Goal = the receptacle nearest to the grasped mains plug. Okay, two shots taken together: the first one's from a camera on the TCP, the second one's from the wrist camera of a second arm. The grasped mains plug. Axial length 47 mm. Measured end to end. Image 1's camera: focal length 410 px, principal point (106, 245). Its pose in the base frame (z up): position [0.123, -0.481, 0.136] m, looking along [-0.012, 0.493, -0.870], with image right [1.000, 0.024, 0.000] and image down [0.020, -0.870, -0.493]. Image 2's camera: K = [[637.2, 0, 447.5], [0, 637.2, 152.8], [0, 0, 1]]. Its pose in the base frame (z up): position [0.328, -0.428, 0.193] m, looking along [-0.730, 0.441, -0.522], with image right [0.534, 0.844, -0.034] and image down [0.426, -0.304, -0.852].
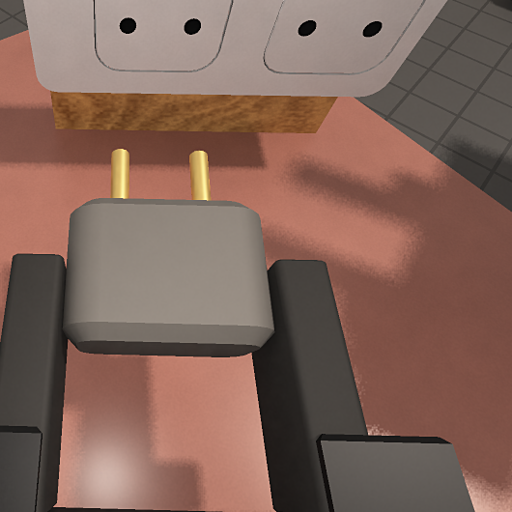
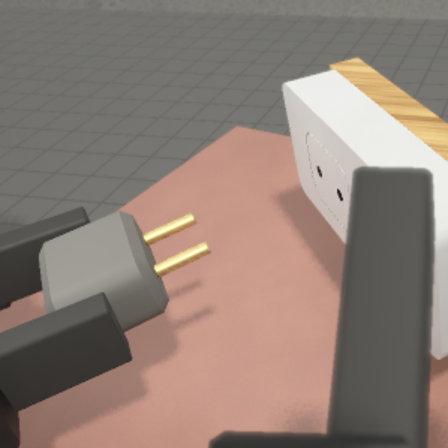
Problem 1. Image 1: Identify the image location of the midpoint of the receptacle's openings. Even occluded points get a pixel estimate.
(160, 26)

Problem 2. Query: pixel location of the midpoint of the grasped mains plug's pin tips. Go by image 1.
(159, 153)

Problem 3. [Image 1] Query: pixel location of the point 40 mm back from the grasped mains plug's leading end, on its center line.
(163, 315)

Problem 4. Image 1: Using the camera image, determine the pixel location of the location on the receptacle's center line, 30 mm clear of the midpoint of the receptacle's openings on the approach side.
(164, 96)

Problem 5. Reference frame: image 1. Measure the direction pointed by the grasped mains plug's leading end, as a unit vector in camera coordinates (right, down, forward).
[0.03, -0.92, 0.38]

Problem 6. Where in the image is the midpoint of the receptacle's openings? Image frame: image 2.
(329, 183)

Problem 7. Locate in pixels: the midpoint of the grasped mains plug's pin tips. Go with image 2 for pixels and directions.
(201, 232)

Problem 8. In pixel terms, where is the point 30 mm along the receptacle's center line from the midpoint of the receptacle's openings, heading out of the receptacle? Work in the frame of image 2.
(249, 210)

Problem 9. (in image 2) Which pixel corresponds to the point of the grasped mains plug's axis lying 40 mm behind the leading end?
(79, 288)

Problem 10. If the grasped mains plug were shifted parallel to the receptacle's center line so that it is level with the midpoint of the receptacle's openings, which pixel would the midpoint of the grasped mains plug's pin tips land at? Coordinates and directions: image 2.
(328, 187)

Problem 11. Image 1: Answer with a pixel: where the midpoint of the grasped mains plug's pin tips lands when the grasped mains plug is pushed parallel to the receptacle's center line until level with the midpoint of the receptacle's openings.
(153, 35)

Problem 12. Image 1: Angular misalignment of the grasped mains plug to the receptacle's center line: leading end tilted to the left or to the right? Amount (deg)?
Right, 1 degree

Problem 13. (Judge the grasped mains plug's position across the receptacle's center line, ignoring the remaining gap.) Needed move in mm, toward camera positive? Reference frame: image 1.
2.6 mm

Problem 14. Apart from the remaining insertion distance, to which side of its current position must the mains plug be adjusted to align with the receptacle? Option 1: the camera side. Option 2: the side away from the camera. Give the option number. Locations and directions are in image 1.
1

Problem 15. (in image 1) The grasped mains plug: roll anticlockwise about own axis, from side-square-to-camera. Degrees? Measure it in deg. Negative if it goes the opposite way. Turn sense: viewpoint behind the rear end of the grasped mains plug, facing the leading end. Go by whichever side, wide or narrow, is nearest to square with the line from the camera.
-8

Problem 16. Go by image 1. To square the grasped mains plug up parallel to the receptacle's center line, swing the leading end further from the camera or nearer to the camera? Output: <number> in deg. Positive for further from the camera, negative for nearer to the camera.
7

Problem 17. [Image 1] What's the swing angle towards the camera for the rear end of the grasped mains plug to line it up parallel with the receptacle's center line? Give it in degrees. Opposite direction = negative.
7

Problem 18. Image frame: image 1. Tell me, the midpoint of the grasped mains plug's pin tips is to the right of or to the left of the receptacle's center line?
Left

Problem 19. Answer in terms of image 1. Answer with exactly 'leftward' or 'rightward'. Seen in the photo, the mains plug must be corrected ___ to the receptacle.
rightward

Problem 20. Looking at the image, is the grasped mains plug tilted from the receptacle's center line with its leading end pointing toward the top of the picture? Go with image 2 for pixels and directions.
Yes
